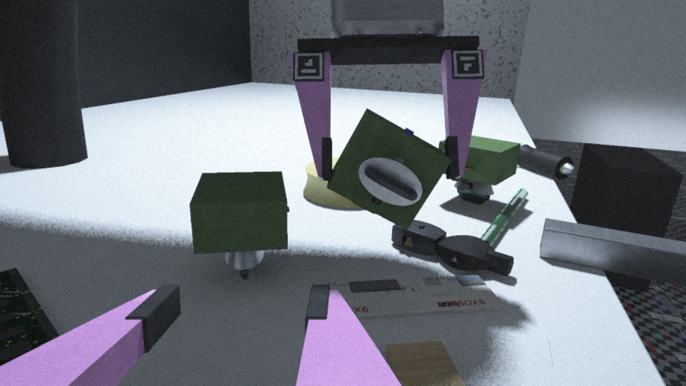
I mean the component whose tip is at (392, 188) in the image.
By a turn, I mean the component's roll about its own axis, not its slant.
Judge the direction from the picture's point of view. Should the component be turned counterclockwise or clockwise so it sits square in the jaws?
counterclockwise
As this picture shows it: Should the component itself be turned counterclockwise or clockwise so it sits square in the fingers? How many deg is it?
counterclockwise, 30 degrees
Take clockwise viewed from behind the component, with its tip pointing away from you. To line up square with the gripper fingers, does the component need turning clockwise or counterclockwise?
clockwise
